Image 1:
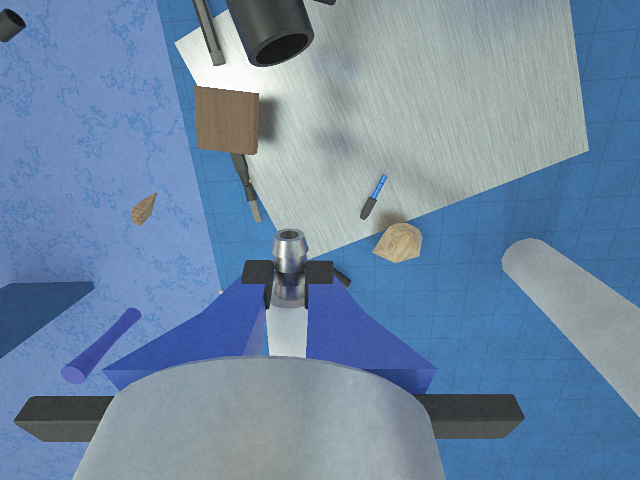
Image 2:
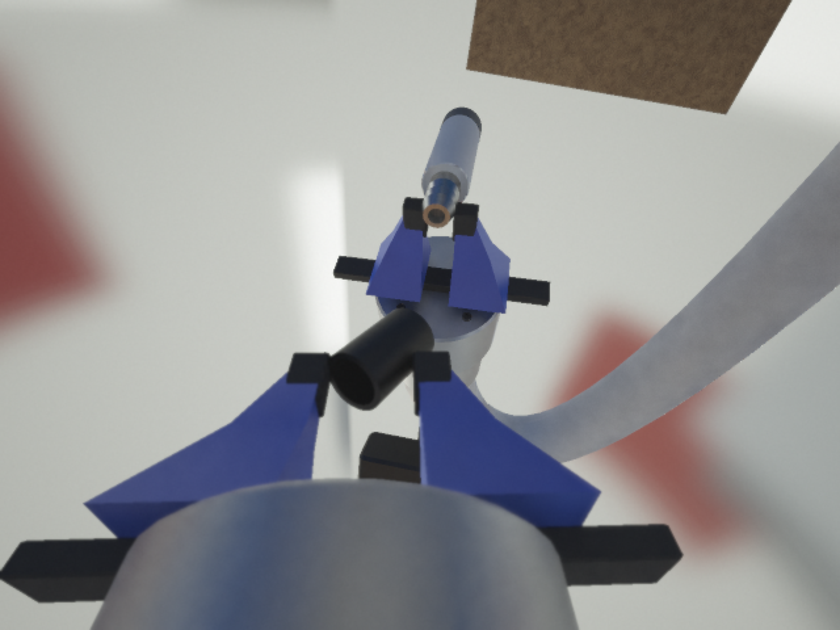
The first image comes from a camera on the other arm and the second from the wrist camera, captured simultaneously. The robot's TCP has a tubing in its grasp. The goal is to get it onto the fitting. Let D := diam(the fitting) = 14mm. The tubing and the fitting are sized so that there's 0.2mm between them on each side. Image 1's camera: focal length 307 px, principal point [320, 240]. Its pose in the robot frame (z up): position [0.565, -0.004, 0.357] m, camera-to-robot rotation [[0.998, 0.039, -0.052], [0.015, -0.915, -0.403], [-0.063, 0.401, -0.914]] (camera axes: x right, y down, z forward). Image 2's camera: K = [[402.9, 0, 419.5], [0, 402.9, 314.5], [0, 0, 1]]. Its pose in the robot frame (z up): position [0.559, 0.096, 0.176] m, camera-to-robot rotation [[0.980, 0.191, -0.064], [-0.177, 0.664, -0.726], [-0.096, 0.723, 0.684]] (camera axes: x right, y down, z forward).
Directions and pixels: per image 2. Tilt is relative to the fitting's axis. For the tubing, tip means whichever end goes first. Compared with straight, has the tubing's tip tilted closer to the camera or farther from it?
Farther from the camera.

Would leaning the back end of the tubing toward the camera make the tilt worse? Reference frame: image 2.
Yes

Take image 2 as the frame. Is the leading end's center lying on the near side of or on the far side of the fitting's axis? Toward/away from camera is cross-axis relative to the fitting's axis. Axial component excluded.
Far side

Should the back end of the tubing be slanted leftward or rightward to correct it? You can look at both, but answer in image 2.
It should be slanted rightward.
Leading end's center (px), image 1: [282, 49]
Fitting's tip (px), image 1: [289, 234]
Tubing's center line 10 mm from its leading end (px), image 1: [266, 8]
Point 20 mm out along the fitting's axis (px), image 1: [287, 180]
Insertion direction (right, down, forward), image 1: [-0.01, 0.89, 0.46]
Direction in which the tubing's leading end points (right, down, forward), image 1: [0.36, 0.91, 0.21]
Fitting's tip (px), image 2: [436, 216]
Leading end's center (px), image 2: [409, 333]
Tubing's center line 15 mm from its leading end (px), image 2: [381, 357]
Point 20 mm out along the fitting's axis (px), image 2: [427, 246]
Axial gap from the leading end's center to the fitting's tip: 56 mm
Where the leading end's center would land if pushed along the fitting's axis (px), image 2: [437, 232]
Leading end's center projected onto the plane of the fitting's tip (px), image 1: [289, 244]
